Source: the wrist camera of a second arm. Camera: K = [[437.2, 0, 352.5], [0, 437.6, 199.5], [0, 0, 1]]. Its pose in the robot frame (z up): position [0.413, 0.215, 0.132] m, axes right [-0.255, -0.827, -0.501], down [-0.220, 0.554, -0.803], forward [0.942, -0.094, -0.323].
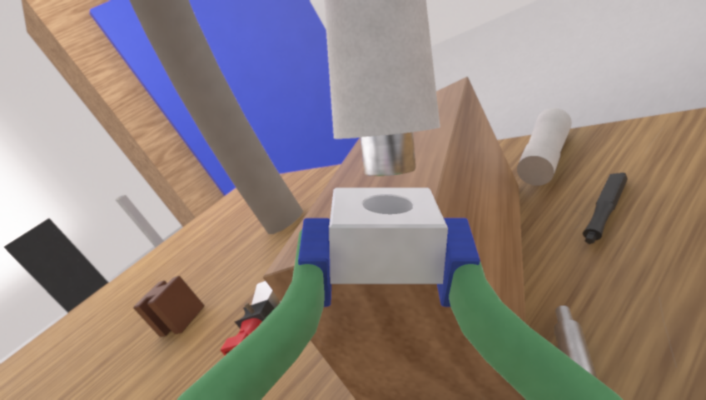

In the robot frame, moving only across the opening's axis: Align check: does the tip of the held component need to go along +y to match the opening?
no
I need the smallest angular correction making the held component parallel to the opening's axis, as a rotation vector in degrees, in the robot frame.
[3, -11, -6]
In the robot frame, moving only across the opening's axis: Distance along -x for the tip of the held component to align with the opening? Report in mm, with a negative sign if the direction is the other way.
-12.1
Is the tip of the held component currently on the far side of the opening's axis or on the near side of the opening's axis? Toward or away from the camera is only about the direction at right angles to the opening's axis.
near side
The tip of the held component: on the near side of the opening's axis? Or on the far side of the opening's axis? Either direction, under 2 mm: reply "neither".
near side
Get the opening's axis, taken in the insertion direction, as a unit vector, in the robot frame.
[0.15, 0.48, -0.87]
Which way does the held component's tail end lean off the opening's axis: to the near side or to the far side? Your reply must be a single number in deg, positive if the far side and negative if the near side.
11
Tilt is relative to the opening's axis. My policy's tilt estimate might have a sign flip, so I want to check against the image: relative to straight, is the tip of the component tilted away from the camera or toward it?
The tip is tilted toward the camera.
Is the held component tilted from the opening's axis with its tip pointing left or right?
right
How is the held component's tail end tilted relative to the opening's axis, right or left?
left
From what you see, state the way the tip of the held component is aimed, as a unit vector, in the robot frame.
[-0.07, 0.44, -0.90]
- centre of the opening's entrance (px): [388, 203]
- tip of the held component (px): [390, 172]
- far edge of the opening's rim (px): [388, 194]
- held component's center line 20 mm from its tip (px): [381, 80]
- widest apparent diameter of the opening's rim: 50 px
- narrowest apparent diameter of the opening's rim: 19 px
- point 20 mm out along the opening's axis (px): [390, 128]
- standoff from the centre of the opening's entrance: 13.0 mm
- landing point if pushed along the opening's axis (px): [388, 225]
